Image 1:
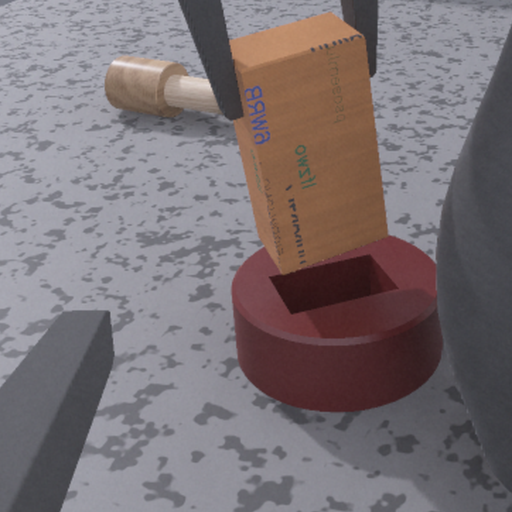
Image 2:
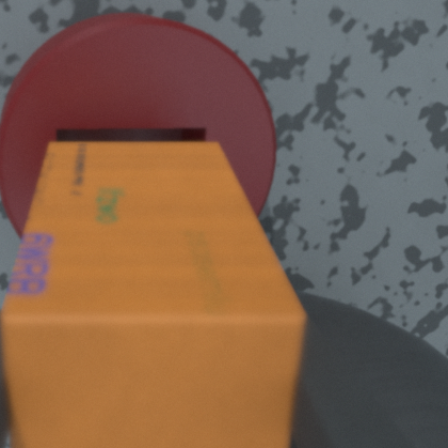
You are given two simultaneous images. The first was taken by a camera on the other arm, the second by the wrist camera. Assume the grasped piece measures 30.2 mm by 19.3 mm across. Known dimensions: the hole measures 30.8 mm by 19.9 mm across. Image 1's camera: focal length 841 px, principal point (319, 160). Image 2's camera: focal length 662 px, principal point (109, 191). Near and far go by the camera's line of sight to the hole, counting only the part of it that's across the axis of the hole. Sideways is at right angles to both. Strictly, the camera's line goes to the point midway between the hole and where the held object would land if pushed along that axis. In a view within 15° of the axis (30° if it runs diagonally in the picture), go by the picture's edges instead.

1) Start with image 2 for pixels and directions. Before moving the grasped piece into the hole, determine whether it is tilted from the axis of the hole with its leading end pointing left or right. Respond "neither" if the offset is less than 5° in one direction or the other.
Right

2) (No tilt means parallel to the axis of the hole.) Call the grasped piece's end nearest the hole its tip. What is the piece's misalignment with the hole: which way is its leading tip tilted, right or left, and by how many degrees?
Right, 9 degrees

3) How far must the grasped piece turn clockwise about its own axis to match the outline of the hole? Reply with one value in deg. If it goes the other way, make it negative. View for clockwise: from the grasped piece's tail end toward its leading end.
2

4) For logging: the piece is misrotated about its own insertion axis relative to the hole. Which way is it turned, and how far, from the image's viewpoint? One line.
counterclockwise 2 degrees

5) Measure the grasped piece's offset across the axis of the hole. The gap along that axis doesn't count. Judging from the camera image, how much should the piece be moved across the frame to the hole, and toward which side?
1.1 mm toward the right

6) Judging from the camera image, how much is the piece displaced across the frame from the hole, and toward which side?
1.1 mm toward the left

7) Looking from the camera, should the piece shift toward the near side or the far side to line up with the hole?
Far side

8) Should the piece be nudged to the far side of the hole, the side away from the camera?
Yes
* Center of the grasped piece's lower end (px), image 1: (322, 238)
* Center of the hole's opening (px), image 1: (332, 282)
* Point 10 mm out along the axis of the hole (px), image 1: (331, 251)
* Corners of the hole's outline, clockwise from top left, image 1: (268, 276), (369, 254), (399, 288), (291, 314)
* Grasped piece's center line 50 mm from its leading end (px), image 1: (294, 70)
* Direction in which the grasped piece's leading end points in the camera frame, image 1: [0.14, 0.85, 0.51]
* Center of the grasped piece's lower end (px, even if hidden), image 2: (132, 191)
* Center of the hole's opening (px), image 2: (130, 175)
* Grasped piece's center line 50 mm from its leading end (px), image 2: (147, 351)
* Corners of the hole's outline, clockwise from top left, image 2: (55, 128), (206, 127), (200, 219), (56, 223)
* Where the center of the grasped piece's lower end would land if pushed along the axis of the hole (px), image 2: (121, 170)
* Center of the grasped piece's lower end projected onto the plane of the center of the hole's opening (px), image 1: (324, 282)
